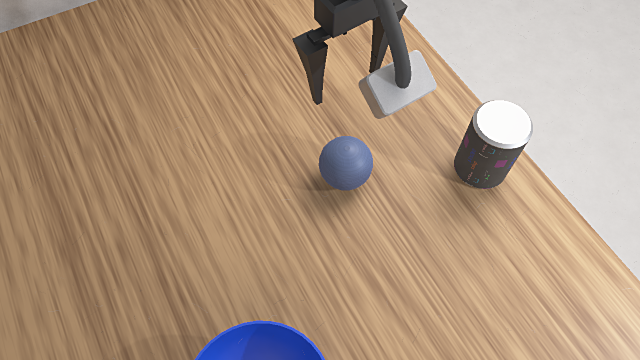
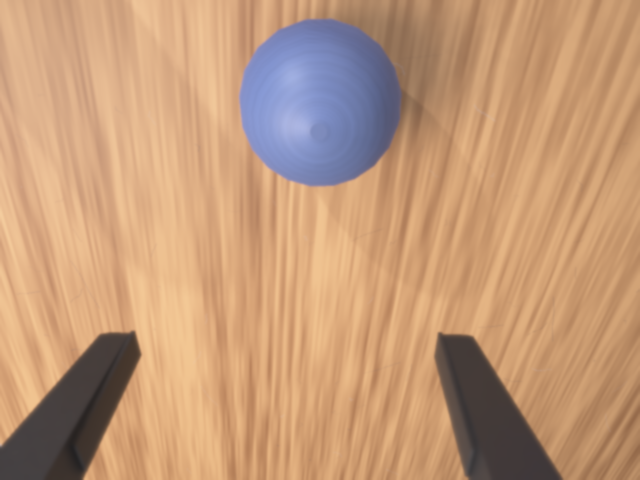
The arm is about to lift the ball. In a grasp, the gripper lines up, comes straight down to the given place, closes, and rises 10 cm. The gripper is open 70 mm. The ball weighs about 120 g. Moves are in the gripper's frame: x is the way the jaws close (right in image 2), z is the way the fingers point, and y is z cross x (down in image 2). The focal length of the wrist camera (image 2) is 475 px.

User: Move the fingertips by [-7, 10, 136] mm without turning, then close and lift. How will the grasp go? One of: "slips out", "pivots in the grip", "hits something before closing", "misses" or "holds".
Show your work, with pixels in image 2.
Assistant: Open fingertips: [224, 165] and [366, 165]
Their height above the table: 34 mm
Way in: a finger hits the ball at [368, 169].
Answer: hits something before closing

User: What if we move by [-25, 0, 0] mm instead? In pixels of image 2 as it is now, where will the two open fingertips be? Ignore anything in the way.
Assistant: [36, 341] and [330, 343]

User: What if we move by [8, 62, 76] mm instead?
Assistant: [244, 327] and [403, 328]

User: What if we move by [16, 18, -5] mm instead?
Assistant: [211, 410] and [497, 413]
